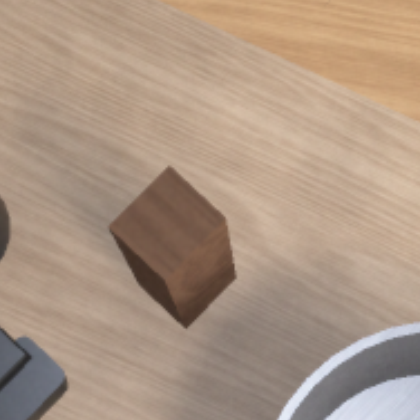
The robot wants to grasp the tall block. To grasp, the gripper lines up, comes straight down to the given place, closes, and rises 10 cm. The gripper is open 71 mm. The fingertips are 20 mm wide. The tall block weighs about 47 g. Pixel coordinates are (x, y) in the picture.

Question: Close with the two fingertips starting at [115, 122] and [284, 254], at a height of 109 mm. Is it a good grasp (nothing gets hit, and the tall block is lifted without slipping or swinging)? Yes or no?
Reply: No
